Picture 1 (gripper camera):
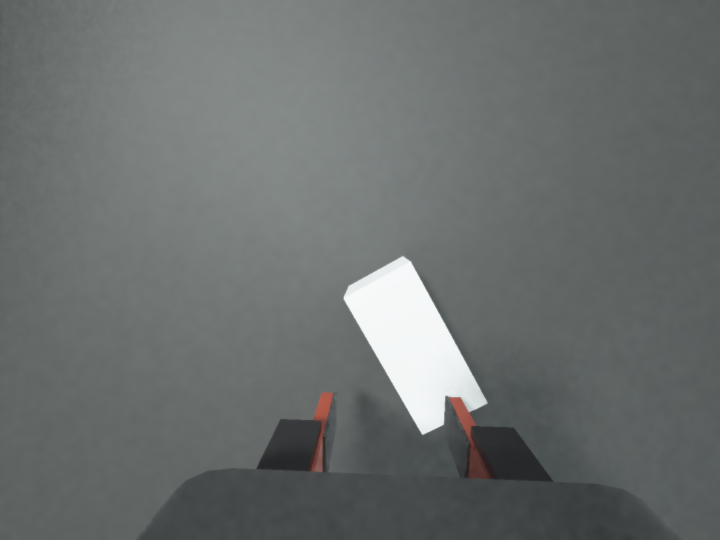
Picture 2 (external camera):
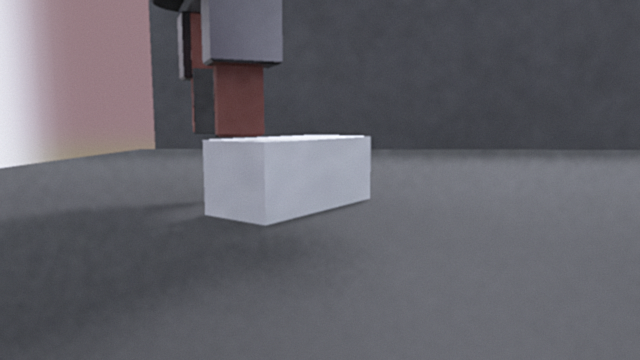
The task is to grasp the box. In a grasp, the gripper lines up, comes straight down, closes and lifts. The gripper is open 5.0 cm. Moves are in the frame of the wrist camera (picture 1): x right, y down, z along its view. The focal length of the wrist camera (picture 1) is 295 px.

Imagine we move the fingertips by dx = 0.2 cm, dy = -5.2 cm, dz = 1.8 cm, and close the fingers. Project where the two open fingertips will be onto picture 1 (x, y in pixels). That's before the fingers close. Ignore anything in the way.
(343, 295) and (437, 297)

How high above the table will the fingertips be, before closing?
0.7 cm

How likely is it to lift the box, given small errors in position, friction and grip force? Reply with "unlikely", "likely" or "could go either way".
likely

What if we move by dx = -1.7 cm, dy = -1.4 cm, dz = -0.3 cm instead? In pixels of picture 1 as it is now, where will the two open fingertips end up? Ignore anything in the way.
(299, 383) and (408, 386)
